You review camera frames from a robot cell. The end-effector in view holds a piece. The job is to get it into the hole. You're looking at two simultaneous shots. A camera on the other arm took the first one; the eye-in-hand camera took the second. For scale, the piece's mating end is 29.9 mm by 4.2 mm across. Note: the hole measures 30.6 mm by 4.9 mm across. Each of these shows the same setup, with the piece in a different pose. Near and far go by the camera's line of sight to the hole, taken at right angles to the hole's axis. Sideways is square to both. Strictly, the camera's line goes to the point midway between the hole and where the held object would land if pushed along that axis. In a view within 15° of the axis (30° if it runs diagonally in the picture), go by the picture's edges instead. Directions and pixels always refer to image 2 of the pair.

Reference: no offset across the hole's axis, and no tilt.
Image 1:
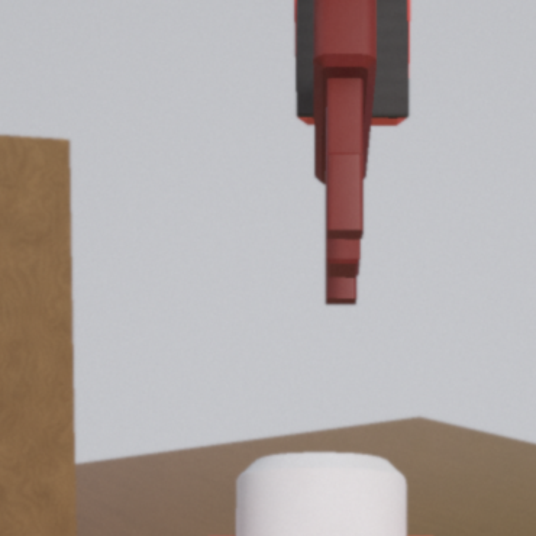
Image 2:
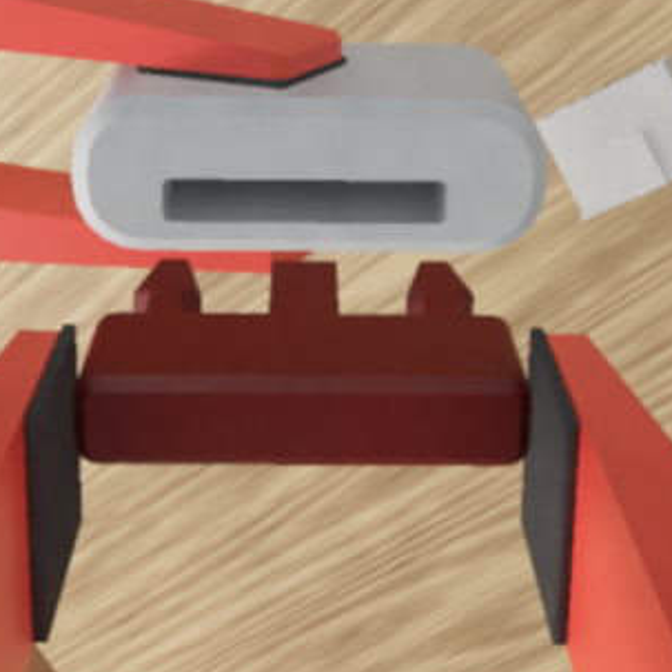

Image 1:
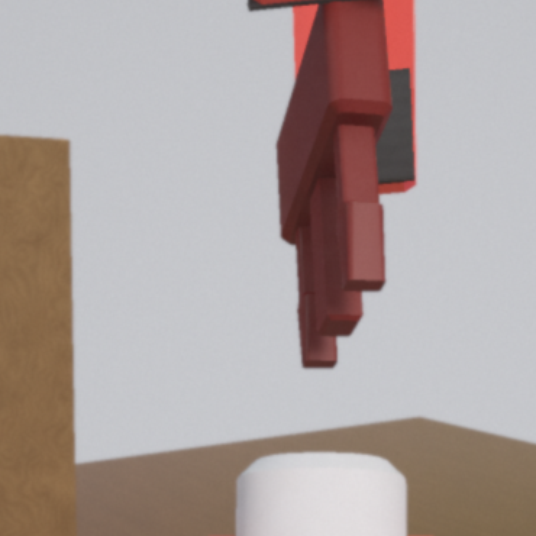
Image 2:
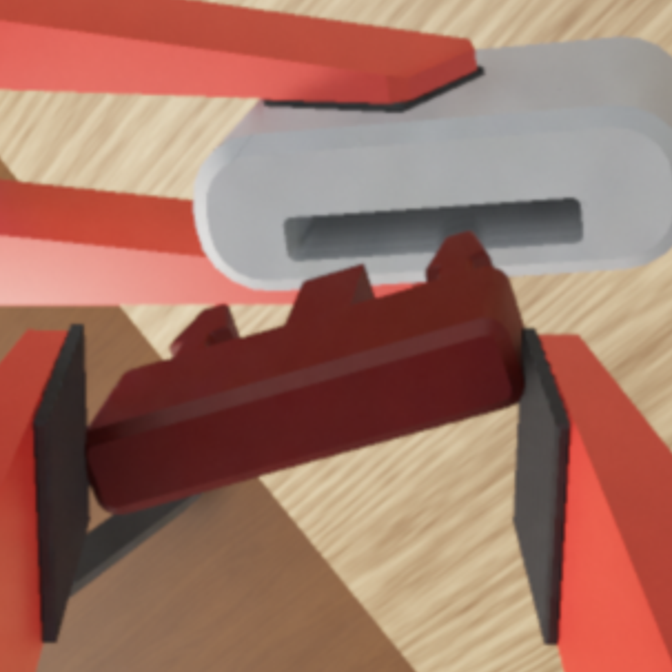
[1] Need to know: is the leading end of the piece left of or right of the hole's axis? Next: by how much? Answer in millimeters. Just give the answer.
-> Left, 5.5 mm
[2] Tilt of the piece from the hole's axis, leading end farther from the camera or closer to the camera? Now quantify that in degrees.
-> Farther, 5 degrees
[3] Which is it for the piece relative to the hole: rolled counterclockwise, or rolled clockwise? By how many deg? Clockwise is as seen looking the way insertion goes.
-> Counterclockwise, 12 degrees
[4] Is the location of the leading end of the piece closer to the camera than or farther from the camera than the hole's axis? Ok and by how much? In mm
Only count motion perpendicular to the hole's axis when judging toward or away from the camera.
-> Farther, 2.7 mm
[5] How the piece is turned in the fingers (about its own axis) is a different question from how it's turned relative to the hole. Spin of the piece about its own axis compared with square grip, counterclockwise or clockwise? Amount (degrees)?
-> Counterclockwise, 19 degrees
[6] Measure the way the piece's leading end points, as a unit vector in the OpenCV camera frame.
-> [0.10, -0.25, 0.96]

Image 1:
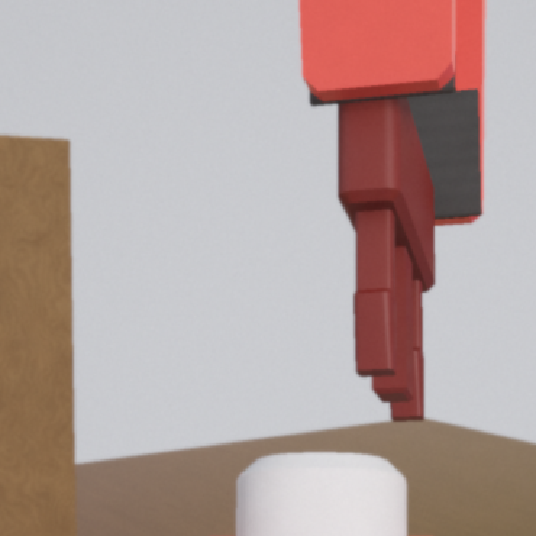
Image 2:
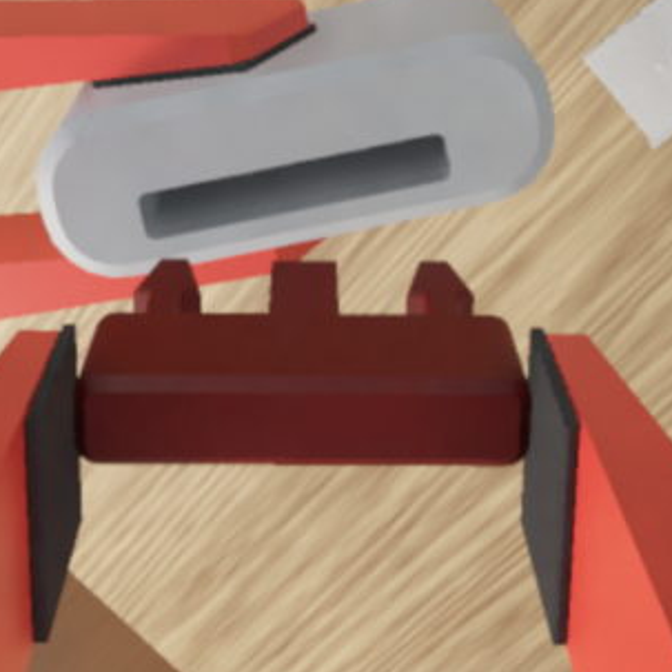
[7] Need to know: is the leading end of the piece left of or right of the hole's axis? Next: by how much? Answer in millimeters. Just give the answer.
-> Right, 1.1 mm
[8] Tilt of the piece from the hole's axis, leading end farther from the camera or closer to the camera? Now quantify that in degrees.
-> 0 degrees
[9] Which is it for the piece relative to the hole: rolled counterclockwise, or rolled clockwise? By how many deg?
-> Clockwise, 13 degrees
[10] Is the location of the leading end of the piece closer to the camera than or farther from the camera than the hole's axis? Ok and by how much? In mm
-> Farther, 5.9 mm
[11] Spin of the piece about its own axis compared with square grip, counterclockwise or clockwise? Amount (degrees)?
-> 0 degrees
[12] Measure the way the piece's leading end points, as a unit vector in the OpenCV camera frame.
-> [-0.02, -0.29, 0.96]
